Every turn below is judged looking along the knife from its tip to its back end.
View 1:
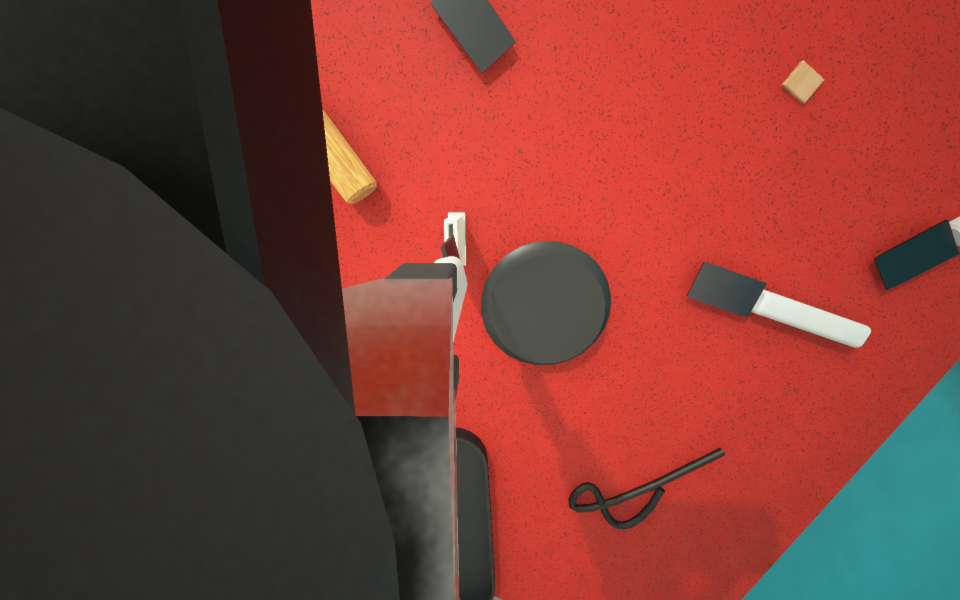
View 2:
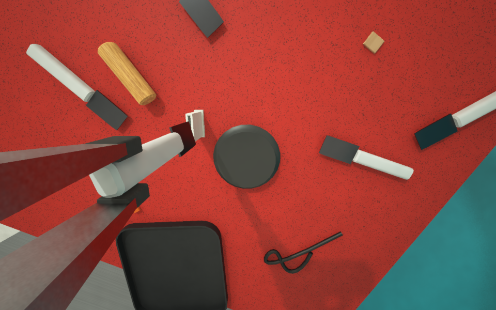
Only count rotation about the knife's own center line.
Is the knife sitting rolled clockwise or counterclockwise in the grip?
clockwise
